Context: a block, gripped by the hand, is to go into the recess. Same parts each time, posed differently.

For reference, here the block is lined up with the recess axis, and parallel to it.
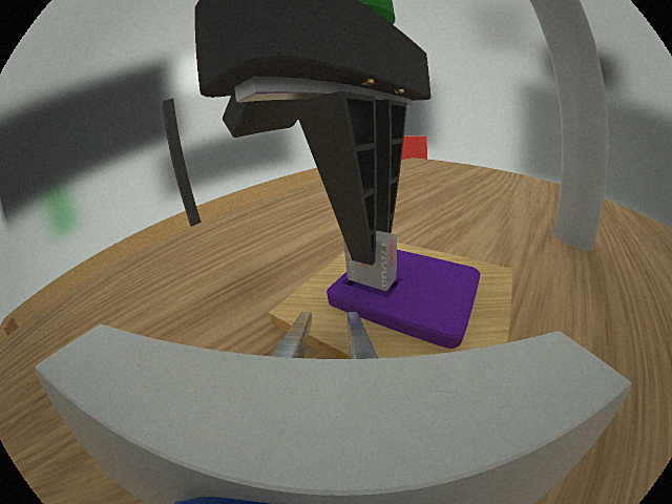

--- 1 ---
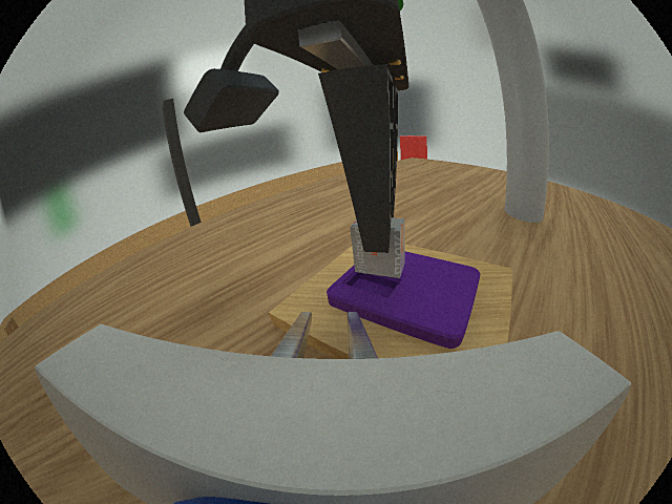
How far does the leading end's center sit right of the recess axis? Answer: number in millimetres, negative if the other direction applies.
5.4
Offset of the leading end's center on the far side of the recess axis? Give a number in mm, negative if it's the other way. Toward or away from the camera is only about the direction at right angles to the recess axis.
-0.8
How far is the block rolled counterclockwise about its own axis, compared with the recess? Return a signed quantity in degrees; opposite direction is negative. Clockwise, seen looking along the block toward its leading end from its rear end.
11
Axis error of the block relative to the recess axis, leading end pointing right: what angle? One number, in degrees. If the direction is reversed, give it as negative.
1

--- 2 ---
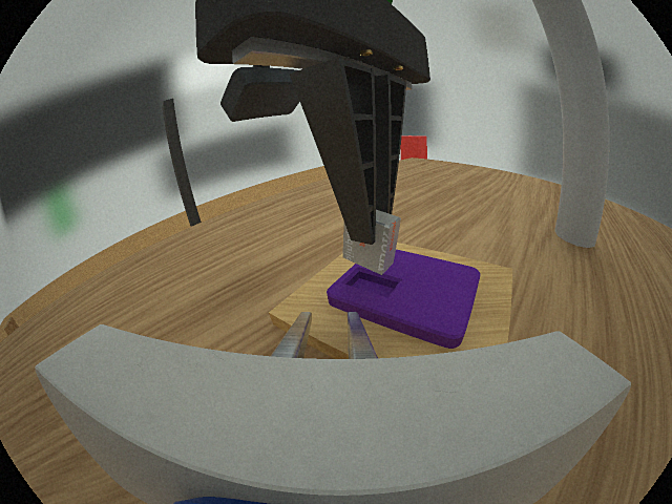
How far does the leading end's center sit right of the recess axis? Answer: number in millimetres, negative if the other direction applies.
-2.0
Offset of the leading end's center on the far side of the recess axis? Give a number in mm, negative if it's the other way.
1.3
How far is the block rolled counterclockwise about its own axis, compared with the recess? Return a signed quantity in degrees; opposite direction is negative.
-2
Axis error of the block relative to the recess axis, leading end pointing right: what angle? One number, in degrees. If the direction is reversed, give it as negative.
-8

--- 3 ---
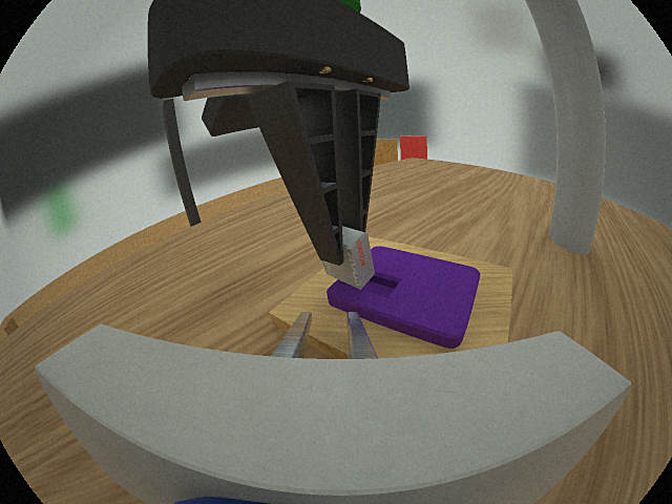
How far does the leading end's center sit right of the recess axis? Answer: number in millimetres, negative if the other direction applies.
-13.5
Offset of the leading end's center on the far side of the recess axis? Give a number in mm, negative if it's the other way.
-1.1
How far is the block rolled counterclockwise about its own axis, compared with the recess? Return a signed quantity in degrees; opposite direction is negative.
-7
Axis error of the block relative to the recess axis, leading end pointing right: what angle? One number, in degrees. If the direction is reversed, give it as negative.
6

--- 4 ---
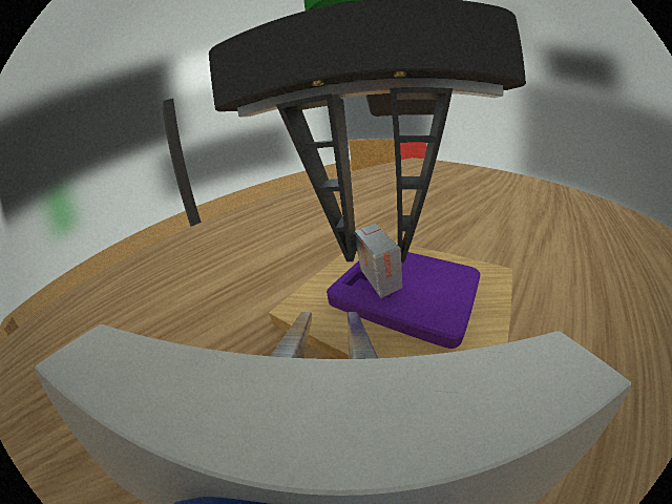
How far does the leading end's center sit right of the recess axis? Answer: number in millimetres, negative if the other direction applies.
5.7
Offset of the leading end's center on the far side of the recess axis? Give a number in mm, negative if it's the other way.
-3.6
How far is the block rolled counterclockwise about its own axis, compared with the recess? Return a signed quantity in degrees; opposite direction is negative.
-36
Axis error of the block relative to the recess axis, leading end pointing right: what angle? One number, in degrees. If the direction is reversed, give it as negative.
5

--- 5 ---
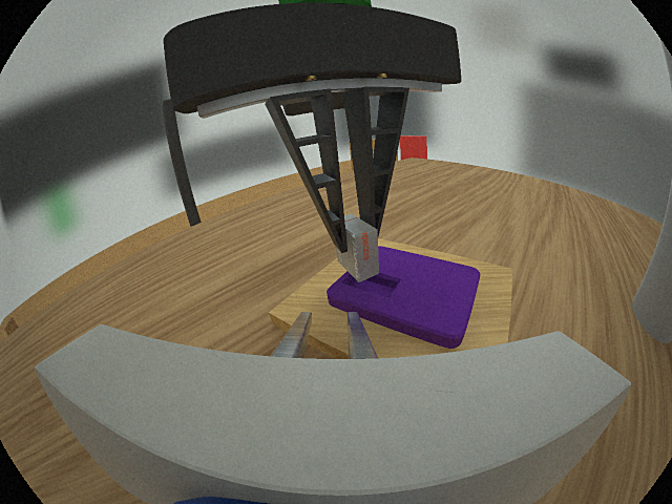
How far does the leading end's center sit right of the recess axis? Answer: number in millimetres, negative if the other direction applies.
-8.8
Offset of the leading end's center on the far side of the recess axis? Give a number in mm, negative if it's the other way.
5.7
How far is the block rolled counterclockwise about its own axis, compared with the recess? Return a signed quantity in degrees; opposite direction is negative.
-28
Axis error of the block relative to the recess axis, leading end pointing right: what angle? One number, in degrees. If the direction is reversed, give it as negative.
1

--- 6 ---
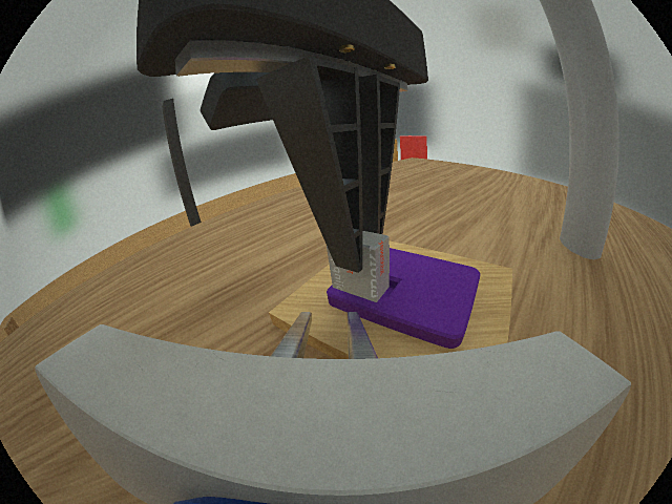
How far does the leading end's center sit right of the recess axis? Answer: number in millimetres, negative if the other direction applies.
-7.0
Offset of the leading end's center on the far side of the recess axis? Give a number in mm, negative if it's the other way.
-19.8
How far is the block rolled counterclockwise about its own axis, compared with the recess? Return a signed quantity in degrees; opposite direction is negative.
0
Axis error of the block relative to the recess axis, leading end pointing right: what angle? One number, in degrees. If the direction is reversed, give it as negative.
0

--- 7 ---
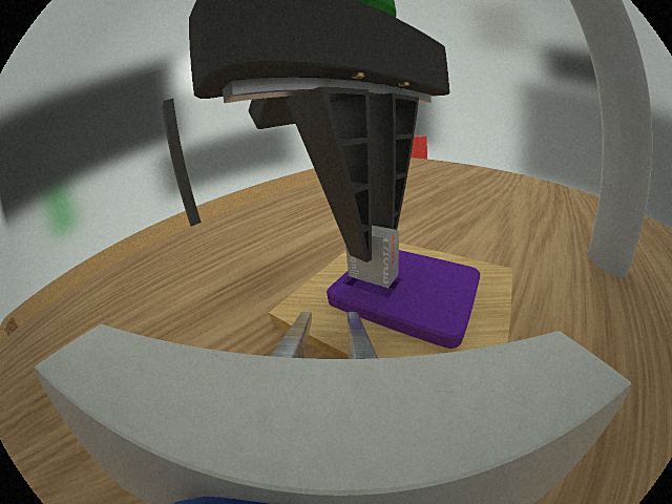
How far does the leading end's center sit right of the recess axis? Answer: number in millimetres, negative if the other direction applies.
1.0
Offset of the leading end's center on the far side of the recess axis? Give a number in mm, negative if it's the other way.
-0.6
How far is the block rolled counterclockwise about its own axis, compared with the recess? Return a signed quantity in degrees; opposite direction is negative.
0
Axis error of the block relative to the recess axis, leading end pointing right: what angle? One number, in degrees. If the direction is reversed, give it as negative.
0
